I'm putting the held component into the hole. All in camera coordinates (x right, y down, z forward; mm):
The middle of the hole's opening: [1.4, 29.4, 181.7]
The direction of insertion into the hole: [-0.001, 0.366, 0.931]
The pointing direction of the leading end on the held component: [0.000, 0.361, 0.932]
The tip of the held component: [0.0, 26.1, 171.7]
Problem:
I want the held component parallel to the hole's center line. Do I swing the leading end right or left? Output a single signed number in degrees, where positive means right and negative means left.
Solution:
0

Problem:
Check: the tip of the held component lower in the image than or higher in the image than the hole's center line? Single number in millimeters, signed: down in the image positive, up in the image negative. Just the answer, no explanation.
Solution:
1

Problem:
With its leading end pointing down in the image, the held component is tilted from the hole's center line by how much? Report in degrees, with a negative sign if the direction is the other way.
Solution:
0

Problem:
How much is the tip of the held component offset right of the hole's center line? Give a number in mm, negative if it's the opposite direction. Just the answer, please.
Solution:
-1
